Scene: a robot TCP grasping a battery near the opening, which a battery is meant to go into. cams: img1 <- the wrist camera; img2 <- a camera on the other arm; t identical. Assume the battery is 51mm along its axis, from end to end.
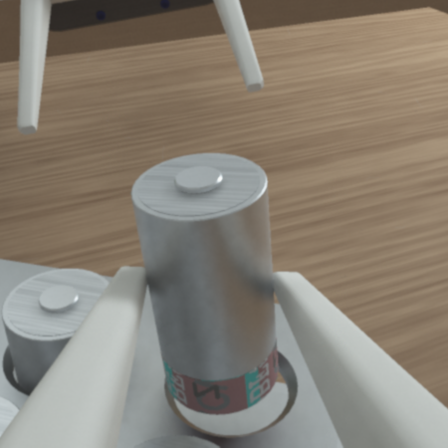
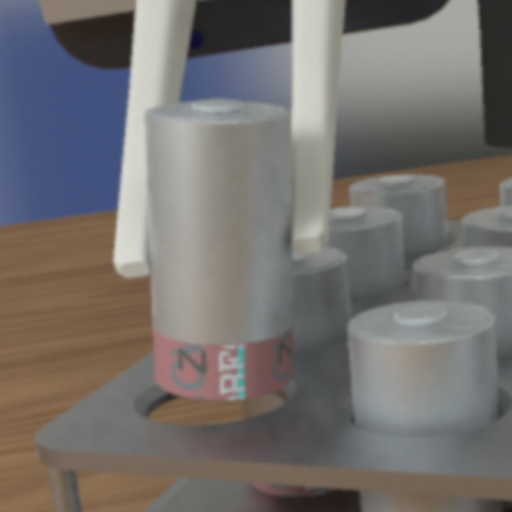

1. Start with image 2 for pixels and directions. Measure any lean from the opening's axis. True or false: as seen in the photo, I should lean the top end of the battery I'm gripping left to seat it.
True
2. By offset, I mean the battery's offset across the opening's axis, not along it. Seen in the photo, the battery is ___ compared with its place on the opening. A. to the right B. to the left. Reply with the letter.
A
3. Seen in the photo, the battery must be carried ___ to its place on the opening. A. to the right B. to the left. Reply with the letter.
B
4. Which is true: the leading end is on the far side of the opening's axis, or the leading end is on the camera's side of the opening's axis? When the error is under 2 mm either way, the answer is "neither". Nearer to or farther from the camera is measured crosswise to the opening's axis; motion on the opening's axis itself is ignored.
neither
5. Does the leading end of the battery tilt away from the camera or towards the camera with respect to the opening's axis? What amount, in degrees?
Away, 1 degree
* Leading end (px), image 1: (222, 371)
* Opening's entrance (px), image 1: (231, 381)
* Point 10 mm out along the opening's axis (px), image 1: (231, 350)
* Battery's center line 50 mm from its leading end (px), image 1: (198, 182)
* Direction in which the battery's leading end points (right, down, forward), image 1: [0.09, 0.85, 0.52]
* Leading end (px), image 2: (224, 377)
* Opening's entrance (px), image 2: (215, 395)
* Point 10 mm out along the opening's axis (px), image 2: (209, 345)
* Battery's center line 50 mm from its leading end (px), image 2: (218, 110)
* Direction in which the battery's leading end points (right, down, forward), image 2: [-0.01, 0.94, 0.35]
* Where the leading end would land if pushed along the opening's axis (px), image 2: (226, 395)
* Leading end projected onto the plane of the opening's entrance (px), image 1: (222, 381)
